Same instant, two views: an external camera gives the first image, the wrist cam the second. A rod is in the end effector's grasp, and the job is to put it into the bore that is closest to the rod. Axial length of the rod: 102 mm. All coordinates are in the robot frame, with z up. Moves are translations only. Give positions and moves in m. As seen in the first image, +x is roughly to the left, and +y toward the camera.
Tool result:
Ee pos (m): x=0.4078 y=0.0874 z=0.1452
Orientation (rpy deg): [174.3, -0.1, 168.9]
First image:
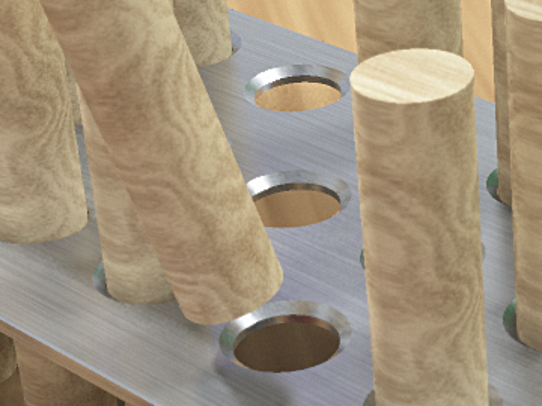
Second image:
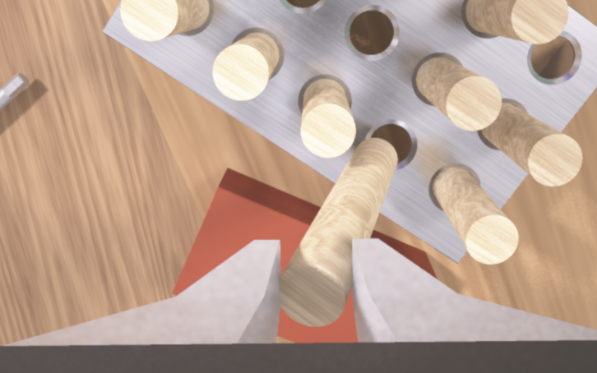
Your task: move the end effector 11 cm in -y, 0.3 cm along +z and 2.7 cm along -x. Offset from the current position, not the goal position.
x=-0.0270 y=-0.1100 z=0.0030
